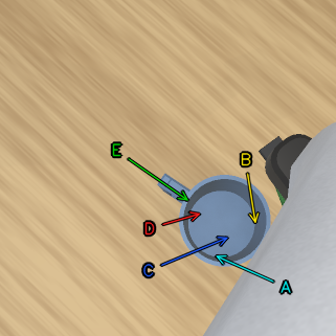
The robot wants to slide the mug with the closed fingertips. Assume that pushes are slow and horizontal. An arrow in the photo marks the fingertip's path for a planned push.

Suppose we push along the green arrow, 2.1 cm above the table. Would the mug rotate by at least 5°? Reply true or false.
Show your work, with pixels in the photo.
The push goes from [128, 159] to [187, 199].
In the photo, it goes mostly right.
The center of mass is at [217, 218].
The push's line passes through the center of mass.
Pushing right, through the center of mass, slides it with almost no turn.
Answer: false
